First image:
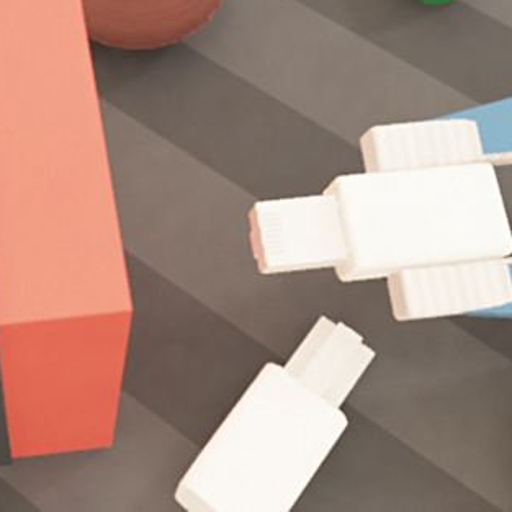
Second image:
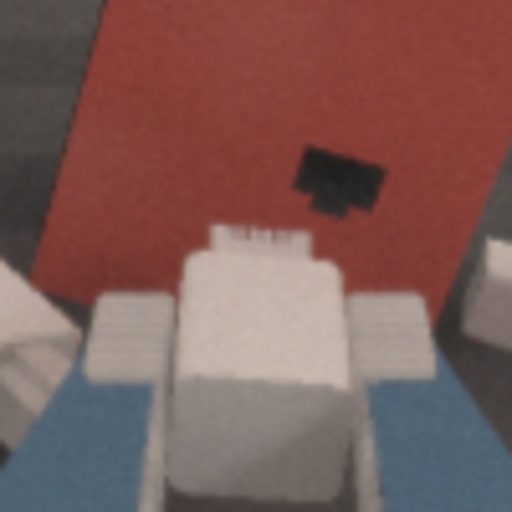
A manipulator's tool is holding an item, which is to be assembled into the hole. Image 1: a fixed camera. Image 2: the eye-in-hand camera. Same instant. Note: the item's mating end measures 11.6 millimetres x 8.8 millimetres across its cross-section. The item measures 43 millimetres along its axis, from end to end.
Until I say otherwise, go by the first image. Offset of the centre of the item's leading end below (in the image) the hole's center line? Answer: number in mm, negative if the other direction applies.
10.9

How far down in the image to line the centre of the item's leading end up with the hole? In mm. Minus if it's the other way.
-10.9

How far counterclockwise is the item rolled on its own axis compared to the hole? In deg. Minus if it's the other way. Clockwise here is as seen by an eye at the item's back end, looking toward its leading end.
13

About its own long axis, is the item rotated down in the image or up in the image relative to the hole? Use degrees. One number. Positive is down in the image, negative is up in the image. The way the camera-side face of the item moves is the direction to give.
13

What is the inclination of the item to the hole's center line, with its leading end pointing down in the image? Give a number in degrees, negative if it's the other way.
0

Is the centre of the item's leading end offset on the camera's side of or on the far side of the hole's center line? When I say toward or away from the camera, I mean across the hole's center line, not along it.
camera's side
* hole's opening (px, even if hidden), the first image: (88, 196)
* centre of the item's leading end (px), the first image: (257, 238)
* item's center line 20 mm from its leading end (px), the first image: (364, 227)
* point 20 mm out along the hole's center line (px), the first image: (194, 185)
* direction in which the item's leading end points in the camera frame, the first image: [-0.99, 0.10, -0.06]
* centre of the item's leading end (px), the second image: (258, 253)
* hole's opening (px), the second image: (339, 179)
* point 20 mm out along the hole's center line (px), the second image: (347, 236)
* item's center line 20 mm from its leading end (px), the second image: (258, 328)
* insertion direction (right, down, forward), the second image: [0.00, -0.44, 0.90]
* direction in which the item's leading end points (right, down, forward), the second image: [0.00, -0.44, 0.90]
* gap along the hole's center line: 29.7 mm
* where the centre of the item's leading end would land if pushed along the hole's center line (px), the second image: (258, 166)
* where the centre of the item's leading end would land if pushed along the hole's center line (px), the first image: (96, 256)
